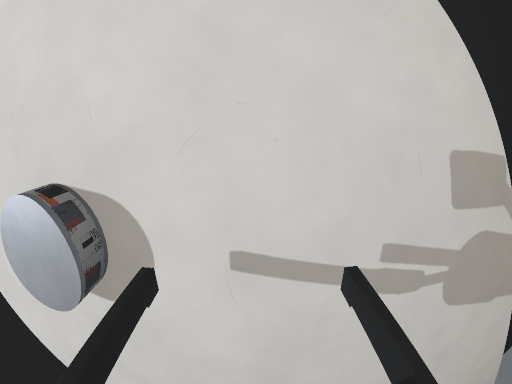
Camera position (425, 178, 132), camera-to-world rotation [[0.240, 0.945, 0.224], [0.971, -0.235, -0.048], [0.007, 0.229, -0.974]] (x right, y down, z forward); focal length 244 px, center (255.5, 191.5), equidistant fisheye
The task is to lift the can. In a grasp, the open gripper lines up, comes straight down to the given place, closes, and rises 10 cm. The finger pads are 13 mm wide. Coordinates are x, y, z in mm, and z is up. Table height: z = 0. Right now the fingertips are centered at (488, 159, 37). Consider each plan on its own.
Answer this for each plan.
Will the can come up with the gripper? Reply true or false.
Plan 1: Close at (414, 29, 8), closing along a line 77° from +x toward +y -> false
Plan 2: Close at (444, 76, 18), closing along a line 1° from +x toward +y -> false
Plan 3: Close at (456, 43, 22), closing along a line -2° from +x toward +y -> true
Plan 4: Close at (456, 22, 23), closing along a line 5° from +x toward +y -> true
